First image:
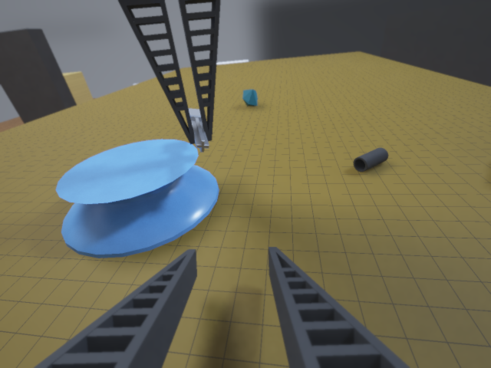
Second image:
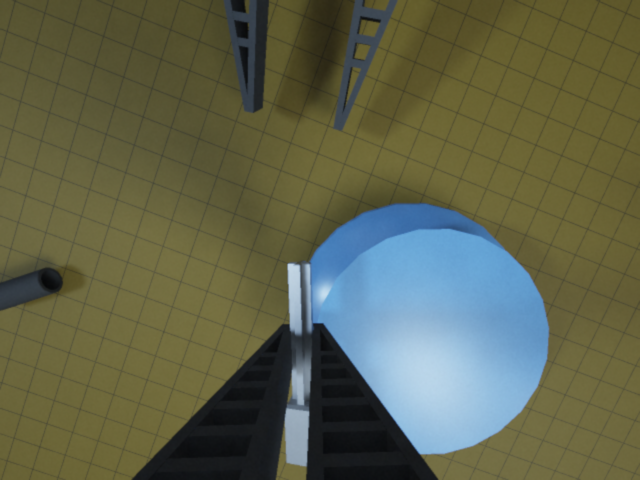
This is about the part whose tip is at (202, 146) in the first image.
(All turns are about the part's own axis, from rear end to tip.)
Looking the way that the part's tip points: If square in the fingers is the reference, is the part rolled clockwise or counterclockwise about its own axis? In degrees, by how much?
Counterclockwise, 15 degrees
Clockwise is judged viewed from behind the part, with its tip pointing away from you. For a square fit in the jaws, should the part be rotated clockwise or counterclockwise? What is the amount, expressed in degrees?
Clockwise, 15 degrees
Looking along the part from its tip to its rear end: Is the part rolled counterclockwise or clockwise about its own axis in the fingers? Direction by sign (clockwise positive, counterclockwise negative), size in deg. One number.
+15
